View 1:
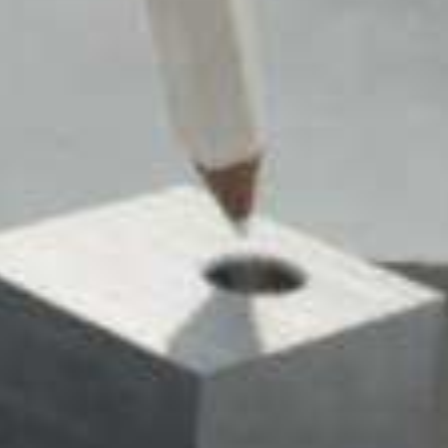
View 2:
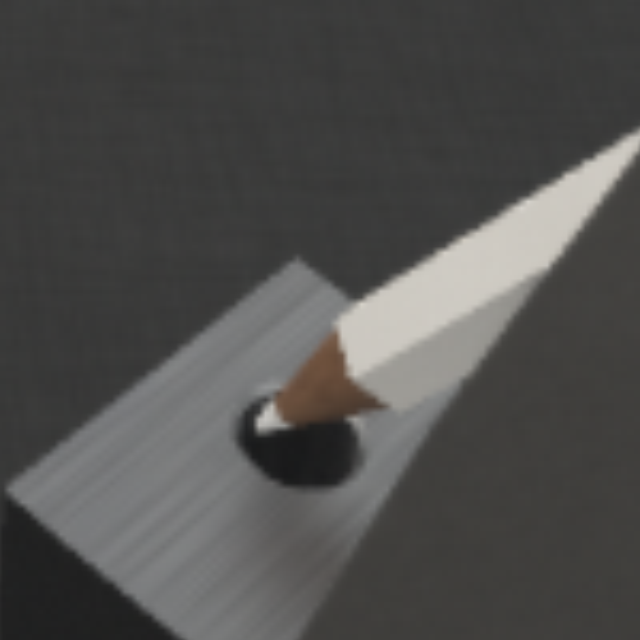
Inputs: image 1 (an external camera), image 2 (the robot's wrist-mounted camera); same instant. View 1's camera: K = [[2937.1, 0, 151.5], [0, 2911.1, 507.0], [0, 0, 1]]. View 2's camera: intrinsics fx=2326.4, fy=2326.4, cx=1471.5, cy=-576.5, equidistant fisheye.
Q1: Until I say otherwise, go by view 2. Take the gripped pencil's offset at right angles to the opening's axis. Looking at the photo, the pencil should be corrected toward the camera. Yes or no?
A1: No

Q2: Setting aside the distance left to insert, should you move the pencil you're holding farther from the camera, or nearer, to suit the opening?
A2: Farther

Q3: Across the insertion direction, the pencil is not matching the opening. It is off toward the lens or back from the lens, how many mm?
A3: Toward the lens, 2 mm.

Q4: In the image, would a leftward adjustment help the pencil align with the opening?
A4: No

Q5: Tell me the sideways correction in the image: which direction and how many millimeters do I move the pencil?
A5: Right, 3 mm

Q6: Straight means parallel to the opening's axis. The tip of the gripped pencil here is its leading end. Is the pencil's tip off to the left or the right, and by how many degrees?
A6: The left, 31°

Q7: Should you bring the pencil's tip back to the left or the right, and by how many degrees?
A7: The right, 31°
